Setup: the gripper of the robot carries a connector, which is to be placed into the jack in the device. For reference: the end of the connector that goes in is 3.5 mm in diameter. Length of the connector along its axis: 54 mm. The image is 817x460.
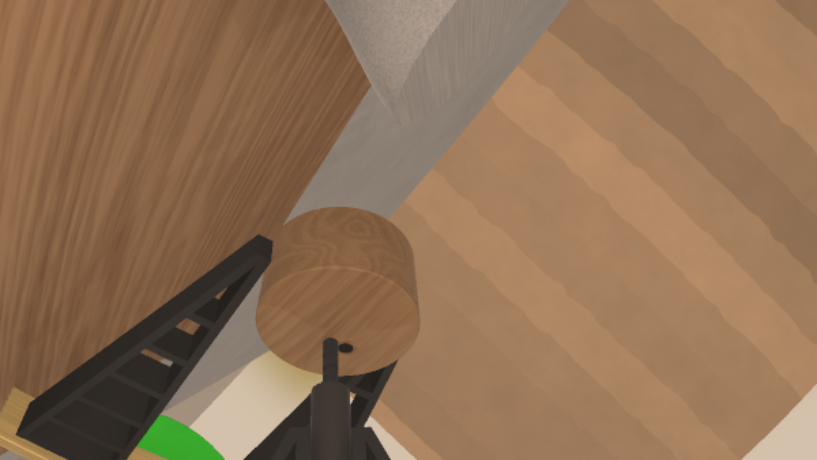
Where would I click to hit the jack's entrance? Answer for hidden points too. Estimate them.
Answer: (345, 348)
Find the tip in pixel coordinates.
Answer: (330, 340)
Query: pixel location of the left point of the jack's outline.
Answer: (337, 347)
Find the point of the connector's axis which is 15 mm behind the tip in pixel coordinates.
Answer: (330, 395)
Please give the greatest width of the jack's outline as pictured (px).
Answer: 16
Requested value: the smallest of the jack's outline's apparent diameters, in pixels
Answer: 10
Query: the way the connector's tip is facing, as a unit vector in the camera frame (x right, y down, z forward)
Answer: [0.00, -0.56, 0.83]
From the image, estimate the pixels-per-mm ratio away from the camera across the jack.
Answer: 2.7
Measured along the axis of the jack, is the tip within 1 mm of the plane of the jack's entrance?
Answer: yes
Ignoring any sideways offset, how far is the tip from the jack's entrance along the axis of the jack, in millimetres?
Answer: 0 mm
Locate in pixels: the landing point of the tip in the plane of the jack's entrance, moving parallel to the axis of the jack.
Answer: (330, 340)
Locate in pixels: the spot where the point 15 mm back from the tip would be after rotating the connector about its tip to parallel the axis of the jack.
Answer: (327, 393)
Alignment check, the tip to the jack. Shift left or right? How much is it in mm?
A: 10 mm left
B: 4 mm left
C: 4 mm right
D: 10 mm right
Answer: C
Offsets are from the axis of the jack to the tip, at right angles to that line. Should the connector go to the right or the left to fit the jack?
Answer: It should go to the right.
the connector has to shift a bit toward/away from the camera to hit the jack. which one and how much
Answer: away, 3 mm
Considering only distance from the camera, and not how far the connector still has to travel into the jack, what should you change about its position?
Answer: Move it farther from the camera
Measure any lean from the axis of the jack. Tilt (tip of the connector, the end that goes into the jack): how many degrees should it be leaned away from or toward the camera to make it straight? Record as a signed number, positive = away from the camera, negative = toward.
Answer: 3°
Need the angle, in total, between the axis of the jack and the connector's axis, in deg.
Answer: 4
